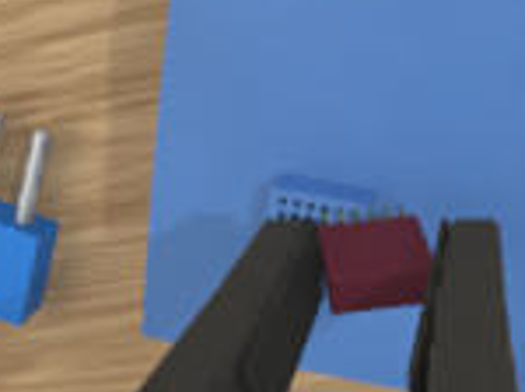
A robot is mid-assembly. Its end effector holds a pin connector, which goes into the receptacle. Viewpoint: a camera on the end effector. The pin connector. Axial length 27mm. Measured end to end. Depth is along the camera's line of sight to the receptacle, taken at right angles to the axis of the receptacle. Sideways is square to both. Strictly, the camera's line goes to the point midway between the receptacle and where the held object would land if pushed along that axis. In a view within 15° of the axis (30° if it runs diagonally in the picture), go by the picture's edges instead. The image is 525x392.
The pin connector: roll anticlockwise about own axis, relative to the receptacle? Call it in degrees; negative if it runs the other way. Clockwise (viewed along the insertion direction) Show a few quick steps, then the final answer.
Across its tip, its midline runs from [325, 221] to [399, 213]
Matched to the receptacle, that would run from [325, 214] to [399, 220]
So it's rolled about 12° anticlockwise
=> +12

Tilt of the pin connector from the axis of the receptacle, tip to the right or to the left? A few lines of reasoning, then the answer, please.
Tip at [362, 217]
20 mm back along its center line: [378, 270]
If it were straight, that would be at [343, 267]
The difference has a component of 33.0 px to the right
At about 6.54 px/mm, that's 33.0 / 6.54 = 5.0 mm
Its tail end leans asin(5.0 / 20) = 14° that way, so its tip points to the left
=> left

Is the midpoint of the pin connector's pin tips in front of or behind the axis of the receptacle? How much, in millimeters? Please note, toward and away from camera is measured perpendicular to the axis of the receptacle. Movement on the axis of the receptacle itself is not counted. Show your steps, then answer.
Tip at [362, 217], receptacle at [316, 214]
Gap along the axis ≈ 9.6 mm
Pushed straight in, it lands at [370, 197]
Its miss has a component of 38.6 px toward the viewer
Scale that way ≈ 5.19 px/mm
Offset = 38.6 / 5.19 = 7.4 mm
=> in front, 7.4 mm

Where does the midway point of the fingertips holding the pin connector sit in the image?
[381, 257]

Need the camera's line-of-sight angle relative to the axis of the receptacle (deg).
25°

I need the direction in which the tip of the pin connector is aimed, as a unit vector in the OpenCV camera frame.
[-0.27, -0.37, 0.89]

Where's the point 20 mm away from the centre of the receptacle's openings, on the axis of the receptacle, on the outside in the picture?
[293, 261]
